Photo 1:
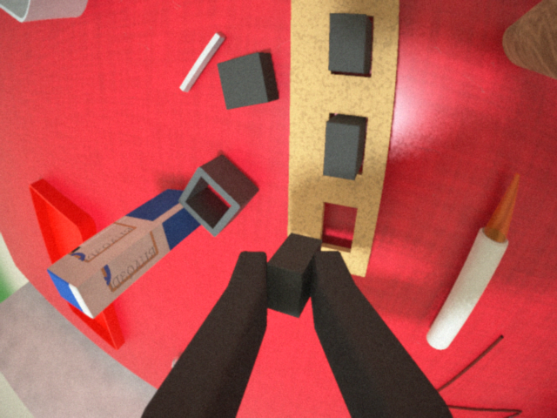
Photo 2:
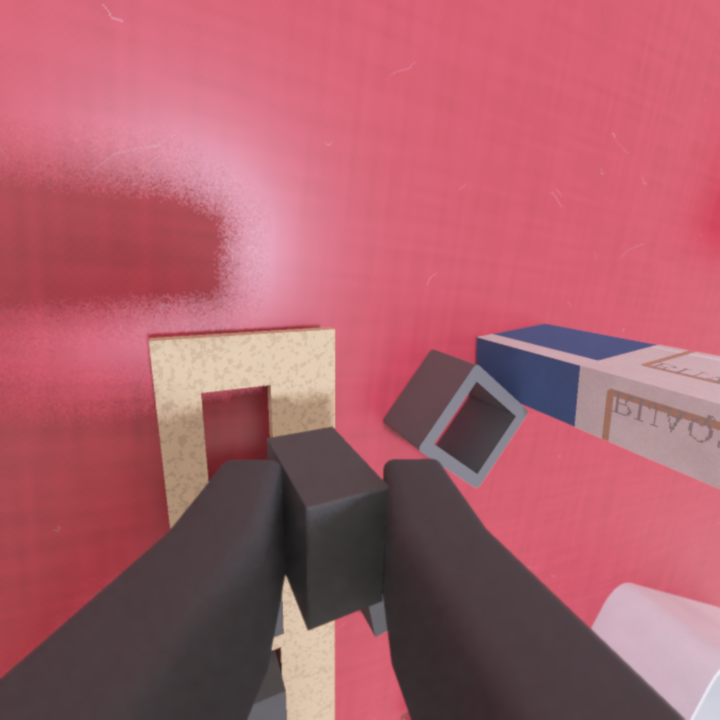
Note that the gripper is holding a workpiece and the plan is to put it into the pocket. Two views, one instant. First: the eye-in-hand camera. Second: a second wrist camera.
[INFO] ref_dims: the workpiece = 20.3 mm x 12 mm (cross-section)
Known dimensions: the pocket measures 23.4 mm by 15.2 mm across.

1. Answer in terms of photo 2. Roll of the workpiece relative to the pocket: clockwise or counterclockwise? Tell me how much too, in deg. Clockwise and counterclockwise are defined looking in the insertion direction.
0 deg
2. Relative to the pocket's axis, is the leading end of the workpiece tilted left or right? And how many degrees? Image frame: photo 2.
0 deg
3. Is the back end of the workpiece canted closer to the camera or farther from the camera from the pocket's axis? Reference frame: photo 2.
Farther
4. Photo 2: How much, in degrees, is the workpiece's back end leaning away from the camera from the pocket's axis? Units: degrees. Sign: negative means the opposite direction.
2
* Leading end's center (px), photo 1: [304, 258]
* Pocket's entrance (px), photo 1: [337, 228]
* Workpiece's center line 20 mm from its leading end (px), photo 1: [284, 290]
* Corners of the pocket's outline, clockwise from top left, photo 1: [323, 201], [357, 208], [350, 253], [319, 246]
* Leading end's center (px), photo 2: [301, 481]
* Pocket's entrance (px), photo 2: [239, 436]
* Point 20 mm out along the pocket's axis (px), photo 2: [257, 479]
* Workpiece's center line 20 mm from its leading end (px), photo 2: [345, 554]
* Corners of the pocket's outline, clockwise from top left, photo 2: [200, 392], [270, 384], [274, 475], [208, 489]
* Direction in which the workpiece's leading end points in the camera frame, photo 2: [-0.44, -0.26, 0.86]
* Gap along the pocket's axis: 25.0 mm
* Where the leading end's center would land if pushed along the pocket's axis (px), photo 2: [269, 429]
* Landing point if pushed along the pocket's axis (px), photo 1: [322, 226]
